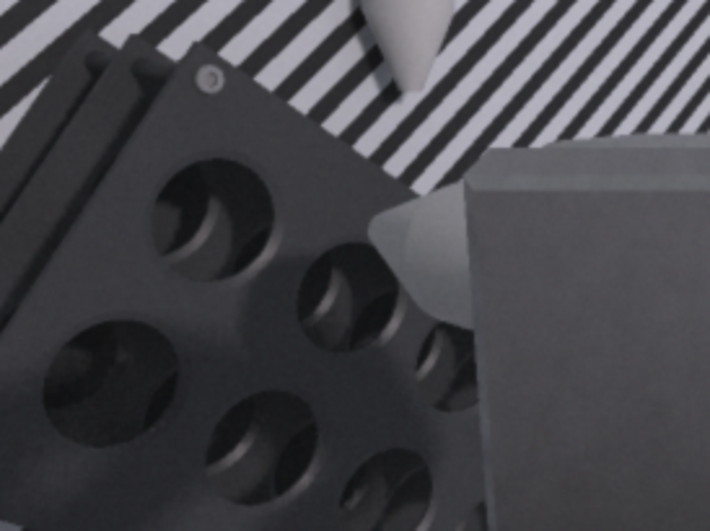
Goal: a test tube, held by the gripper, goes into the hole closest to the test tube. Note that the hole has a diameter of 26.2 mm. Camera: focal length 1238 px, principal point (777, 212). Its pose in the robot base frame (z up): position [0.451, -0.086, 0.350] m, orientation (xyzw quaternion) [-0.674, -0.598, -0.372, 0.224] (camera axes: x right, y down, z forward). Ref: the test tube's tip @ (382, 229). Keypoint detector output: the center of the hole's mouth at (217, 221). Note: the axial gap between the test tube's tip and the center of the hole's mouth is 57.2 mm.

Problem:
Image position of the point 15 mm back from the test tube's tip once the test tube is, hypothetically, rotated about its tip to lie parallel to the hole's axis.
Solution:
(431, 242)
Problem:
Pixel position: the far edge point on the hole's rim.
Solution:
(273, 236)
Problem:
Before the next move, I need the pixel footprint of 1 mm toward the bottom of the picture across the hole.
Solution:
4.8
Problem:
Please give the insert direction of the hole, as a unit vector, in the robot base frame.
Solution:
[0.00, 0.00, -1.00]
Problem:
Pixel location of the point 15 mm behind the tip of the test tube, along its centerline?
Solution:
(436, 243)
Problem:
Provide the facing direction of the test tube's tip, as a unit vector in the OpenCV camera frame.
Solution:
[-0.81, -0.16, 0.57]
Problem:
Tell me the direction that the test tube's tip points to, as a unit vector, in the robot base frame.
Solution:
[-0.03, -0.06, -1.00]
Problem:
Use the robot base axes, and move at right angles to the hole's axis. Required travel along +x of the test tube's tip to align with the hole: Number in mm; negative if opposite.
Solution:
+6.6
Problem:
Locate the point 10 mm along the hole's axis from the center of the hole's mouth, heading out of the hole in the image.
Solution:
(241, 228)
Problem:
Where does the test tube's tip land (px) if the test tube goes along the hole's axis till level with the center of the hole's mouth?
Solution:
(226, 188)
